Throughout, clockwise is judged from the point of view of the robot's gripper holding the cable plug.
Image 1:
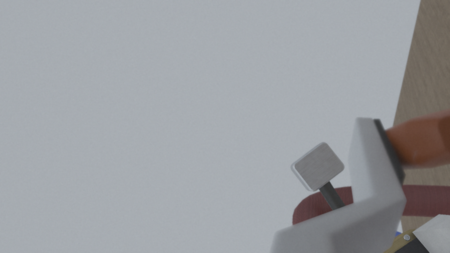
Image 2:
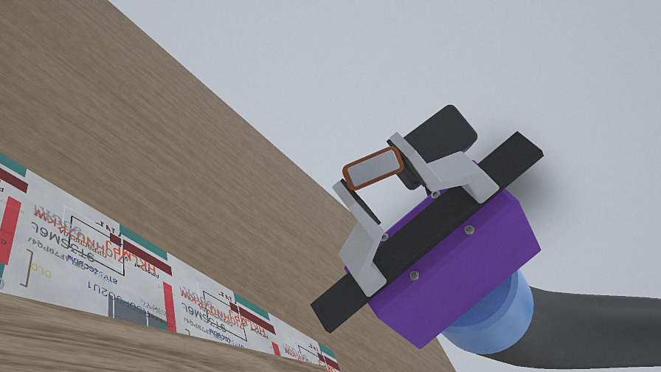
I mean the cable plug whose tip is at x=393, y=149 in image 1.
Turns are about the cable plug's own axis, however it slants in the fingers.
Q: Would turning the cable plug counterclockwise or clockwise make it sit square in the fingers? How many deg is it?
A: clockwise, 17°
